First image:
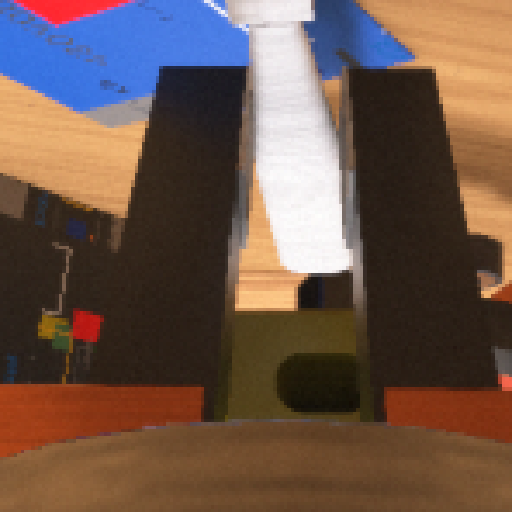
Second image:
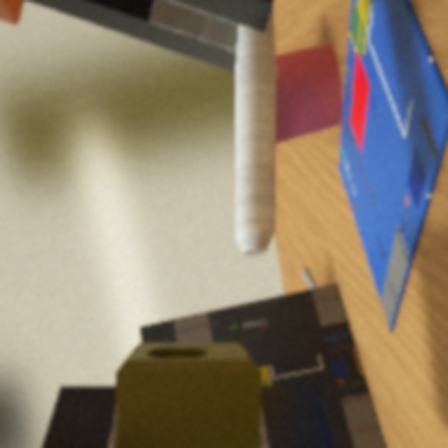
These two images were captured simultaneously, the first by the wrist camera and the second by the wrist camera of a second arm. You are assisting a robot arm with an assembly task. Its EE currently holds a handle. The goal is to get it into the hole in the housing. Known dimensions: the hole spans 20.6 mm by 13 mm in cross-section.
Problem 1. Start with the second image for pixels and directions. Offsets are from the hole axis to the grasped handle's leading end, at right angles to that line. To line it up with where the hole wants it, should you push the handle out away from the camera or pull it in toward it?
Pull in
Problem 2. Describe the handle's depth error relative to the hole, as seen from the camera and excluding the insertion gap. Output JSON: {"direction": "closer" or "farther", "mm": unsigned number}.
{"direction": "farther", "mm": 2.0}
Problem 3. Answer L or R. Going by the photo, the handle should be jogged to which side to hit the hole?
L
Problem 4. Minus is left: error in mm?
16.7 mm
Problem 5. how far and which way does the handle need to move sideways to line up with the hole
16.7 mm left
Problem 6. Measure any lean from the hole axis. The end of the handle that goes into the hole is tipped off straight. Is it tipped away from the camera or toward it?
toward
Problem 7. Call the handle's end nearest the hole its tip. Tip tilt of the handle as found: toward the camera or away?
As found, the tip is tilted 6° toward the camera.
